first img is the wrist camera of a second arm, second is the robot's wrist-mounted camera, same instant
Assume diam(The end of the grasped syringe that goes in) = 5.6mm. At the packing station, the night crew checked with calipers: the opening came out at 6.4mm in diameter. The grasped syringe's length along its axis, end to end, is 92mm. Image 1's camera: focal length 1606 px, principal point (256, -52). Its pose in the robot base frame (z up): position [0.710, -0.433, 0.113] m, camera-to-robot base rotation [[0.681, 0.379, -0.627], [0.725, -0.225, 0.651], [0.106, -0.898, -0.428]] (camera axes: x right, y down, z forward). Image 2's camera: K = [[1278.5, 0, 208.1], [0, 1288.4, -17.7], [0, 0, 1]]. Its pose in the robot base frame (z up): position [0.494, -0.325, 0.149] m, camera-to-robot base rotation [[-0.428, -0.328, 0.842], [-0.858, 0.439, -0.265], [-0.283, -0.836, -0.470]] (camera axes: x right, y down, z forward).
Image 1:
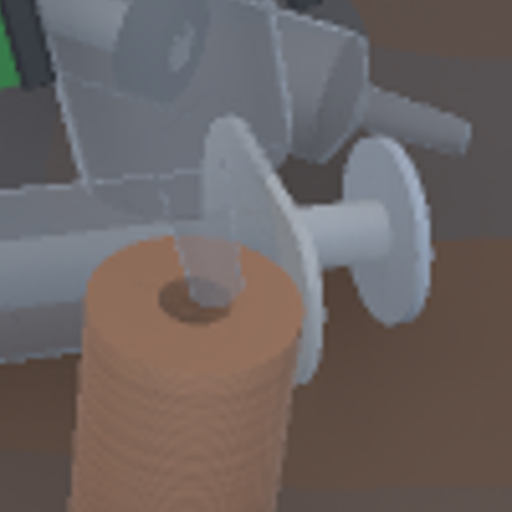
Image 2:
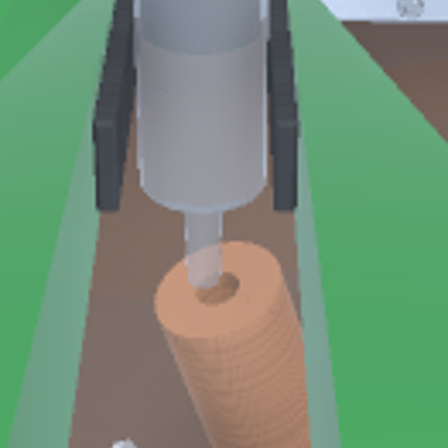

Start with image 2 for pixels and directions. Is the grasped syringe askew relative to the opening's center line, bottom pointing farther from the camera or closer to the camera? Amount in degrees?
Closer, 1°
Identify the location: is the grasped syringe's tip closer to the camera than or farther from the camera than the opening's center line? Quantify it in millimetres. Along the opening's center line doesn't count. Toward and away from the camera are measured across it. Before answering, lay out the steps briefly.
Image 2: bottom at (203, 278), opening at (217, 288)
Image 1: bottom at (216, 287), opening at (195, 300)
Let g be the gap along the axis, d the offset away from image 2's camera, and s the offset to the right in image 2
s ≈ -1.3 mm
In image 2 it looks 1.9 mm out along the axis: 0.76 g + 0.65 d = 1.9
In image 1 it looks 1.2 mm out along the axis: 0.79 g - 0.51 d - 0.34 s = 1.2
Solving: g = 1.6 mm, d = 1.0 mm
Answer: Farther, 1.0 mm
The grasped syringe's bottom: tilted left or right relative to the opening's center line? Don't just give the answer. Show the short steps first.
Bottom at (203, 278)
30 mm back along its center line: (201, 91)
If it were straight, that would be at (138, 109)
The difference has a component of 66.2 px right
At about 7.64 px/mm, that's 66.2 / 7.64 = 8.7 mm
Its top leans asin(8.7 / 30) = 17° that way, so its bottom points left
Answer: Left
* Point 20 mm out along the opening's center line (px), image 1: (217, 98)
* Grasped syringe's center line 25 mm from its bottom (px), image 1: (167, 59)
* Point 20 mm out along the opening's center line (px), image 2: (175, 179)
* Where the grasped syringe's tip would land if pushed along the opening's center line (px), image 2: (207, 287)
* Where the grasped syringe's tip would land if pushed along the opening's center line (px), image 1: (214, 303)
